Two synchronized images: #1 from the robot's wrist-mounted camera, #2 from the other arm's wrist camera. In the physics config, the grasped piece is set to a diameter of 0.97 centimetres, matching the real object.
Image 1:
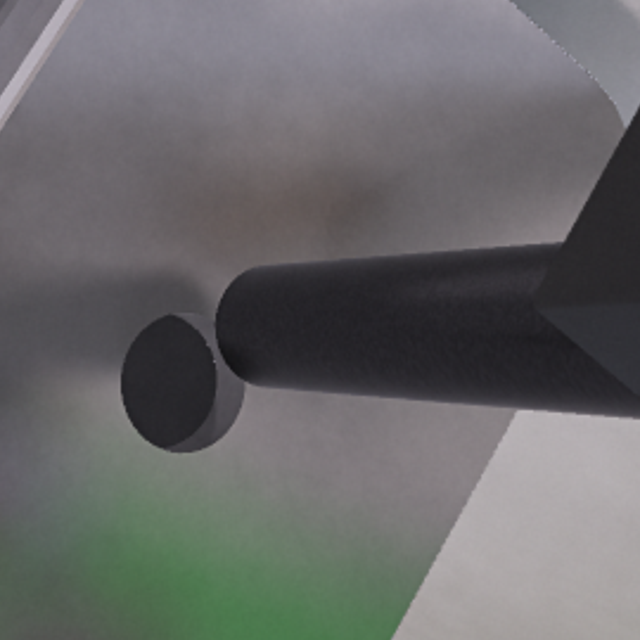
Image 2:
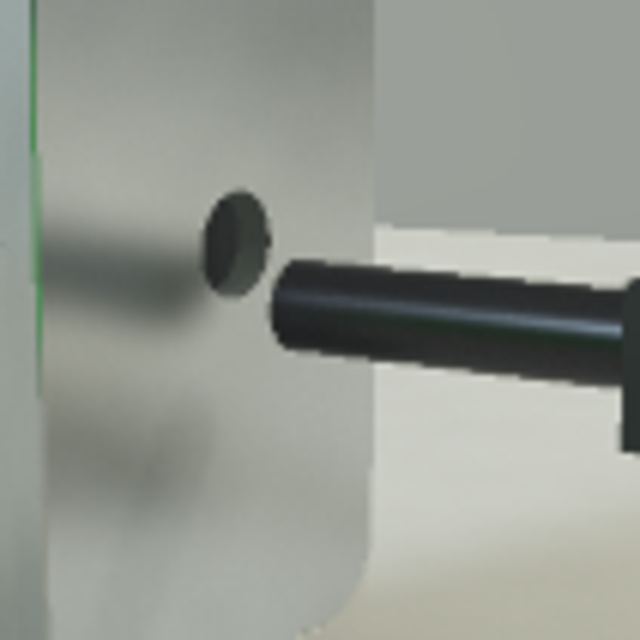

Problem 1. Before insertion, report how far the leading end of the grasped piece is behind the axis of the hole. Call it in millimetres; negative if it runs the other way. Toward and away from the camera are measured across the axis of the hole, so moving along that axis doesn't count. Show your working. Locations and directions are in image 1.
Image 1: tip at x=270, y=326, hole at x=184, y=382
Image 2: tip at x=296, y=305, hole at x=236, y=245
Let g be the gap along the axis, d the offset away from image 1's camera, and s the offset downward in image 1
s ≈ -4.9 mm
In image 1 it looks 6.2 mm out along the axis: 0.51 g + 0.86 d + 0.04 s = 6.2
In image 2 it looks 7.0 mm out along the axis: 0.78 g - 0.45 d - 0.43 s = 7.0
Solving: g = 7.9 mm, d = 2.8 mm
Answer: 2.8
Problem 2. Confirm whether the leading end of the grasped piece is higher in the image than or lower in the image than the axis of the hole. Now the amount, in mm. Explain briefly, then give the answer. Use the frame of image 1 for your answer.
Tip at x=270, y=326, hole at x=184, y=382
Gap along the axis ≈ 7.8 mm
Pushed straight in, it lands at x=215, y=325
Its miss has a component of 58.4 px toward the top of the picture
Scale that way ≈ 12.01 px/mm
Offset = 58.4 / 12.01 = 4.9 mm
Answer: Higher, 4.9 mm
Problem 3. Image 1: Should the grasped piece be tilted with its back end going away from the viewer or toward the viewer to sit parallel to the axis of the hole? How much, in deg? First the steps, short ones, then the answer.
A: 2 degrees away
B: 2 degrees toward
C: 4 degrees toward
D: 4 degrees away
If it were straight, the grasped piece would be seen about 34° from end-on
It's seen about 32° from end-on
Its back end leans 34 - 32 = 2° toward the viewer, so its tip points away from the viewer
Answer: A
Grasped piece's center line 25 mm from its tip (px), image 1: x=501, y=327
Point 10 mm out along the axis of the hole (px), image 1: x=253, y=388
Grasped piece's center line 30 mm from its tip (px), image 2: x=551, y=332
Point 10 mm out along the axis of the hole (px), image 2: x=312, y=254
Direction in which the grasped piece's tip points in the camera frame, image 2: [-0.79, -0.05, 0.61]
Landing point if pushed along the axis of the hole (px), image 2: x=238, y=296
